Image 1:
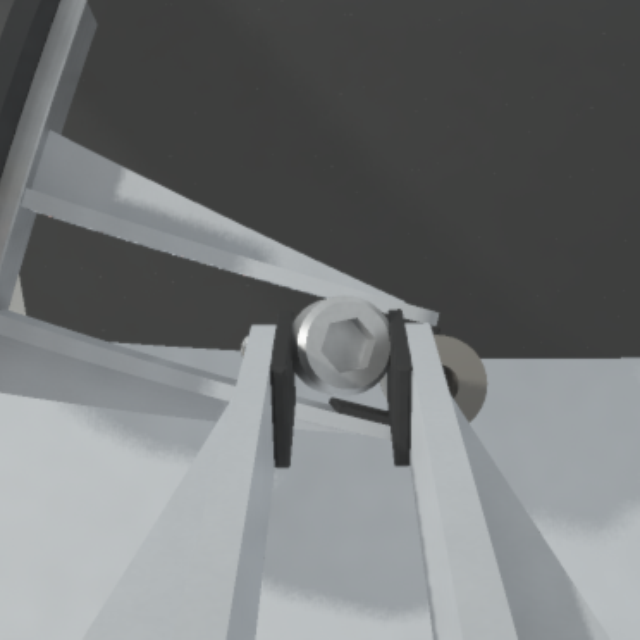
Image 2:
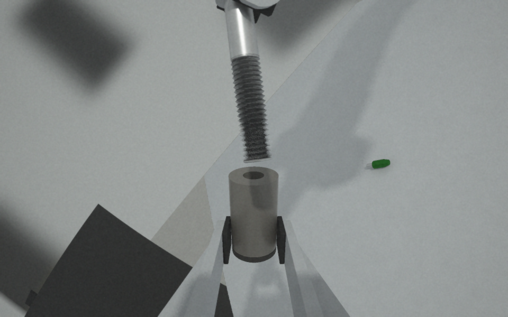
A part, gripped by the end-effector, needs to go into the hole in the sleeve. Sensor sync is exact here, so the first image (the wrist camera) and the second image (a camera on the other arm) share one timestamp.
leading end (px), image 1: (262, 350)
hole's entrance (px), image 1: (437, 385)
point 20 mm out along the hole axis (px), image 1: (449, 393)
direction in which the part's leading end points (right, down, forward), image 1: [-0.27, 0.25, 0.93]
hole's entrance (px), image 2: (253, 175)
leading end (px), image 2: (258, 160)
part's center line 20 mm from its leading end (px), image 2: (248, 85)
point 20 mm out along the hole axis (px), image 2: (253, 125)
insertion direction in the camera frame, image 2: [0.01, 0.95, 0.32]
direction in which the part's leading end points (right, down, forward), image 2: [0.13, 0.99, 0.06]
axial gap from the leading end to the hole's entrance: 17.7 mm
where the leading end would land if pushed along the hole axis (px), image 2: (258, 219)
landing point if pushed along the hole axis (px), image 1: (269, 348)
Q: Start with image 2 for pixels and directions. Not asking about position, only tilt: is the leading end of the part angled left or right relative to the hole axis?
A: right
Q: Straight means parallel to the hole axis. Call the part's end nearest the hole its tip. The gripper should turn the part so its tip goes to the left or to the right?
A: So the tip goes to the left.
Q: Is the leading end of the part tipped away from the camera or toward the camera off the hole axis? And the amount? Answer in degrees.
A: 15° toward
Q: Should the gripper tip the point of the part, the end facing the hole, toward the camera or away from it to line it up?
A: Away from it
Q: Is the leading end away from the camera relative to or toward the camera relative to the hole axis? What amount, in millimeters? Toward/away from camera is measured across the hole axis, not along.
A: 33.7 mm toward
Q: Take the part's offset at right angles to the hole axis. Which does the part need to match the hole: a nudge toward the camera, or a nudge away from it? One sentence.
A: It needs a nudge away from the camera.
